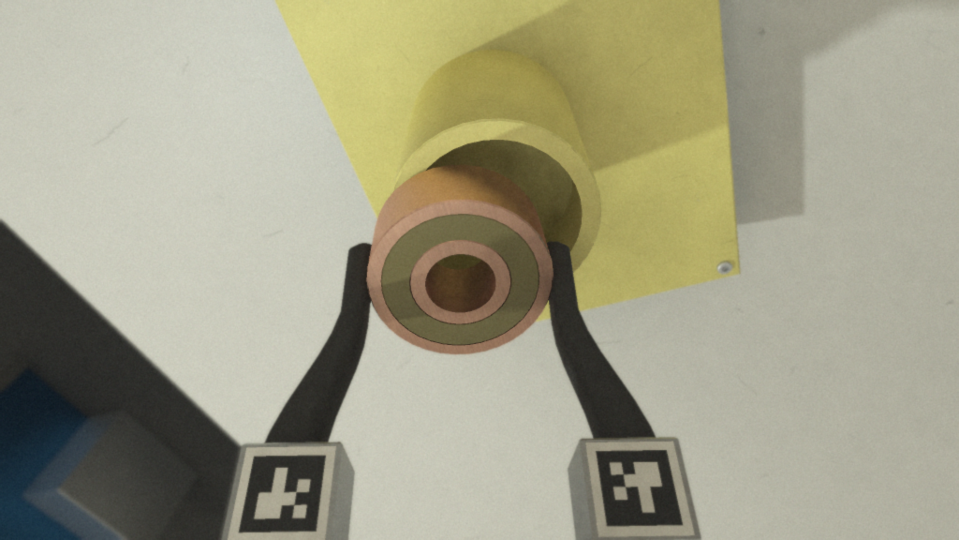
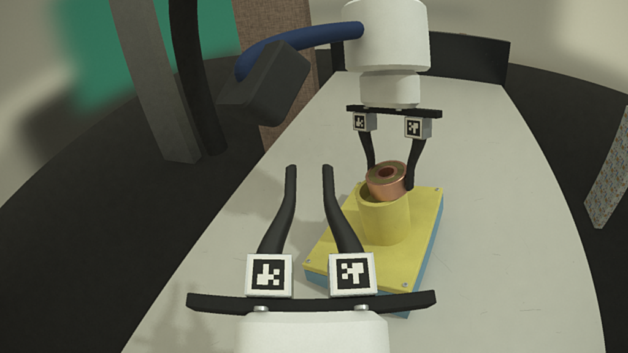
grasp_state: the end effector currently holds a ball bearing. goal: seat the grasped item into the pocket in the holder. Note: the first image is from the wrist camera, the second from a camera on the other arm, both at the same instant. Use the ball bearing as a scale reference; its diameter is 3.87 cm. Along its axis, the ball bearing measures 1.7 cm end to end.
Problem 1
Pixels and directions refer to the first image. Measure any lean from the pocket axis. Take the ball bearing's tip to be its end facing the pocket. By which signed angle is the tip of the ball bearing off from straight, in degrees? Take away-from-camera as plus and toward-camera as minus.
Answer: +2°

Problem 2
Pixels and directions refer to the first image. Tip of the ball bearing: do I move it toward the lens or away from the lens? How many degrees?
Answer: Toward the lens, 2°

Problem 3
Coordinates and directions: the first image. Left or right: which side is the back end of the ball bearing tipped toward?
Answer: Right

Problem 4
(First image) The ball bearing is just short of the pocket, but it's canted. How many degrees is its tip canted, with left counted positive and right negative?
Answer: +3°

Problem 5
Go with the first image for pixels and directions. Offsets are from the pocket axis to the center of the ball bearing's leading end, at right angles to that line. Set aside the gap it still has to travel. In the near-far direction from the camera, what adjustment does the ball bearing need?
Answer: Move it nearer the camera.

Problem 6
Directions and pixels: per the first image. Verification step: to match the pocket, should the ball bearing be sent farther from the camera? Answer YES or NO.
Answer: NO
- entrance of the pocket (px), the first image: (494, 221)
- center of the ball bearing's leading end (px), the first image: (458, 242)
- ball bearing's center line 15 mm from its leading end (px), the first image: (460, 278)
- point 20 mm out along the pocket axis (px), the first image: (496, 272)
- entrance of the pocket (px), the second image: (380, 189)
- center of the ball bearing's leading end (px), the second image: (390, 187)
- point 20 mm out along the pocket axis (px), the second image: (376, 171)
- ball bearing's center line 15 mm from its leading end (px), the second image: (386, 173)
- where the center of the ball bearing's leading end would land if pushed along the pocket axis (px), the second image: (390, 188)
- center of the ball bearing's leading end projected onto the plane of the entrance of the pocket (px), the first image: (458, 239)
